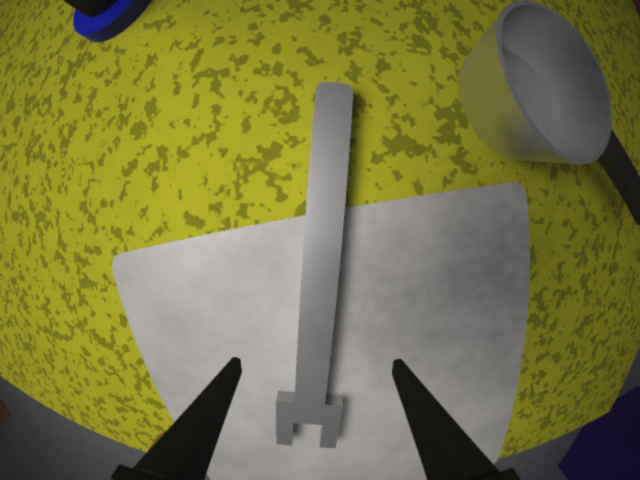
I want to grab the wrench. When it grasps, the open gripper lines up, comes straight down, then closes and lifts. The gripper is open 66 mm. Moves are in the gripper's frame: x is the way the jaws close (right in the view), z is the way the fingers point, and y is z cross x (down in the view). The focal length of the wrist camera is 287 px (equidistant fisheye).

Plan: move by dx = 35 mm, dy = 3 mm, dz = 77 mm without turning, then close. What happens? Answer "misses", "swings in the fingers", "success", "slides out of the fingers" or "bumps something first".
bumps something first

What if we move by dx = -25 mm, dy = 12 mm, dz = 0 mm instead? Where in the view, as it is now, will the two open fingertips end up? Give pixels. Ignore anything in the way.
[194, 379] and [335, 389]

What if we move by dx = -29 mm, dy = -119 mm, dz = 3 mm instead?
[175, 88] and [331, 77]

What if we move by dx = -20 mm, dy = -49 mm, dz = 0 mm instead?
[185, 256] and [351, 259]

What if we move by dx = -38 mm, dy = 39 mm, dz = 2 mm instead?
[183, 413] and [306, 426]
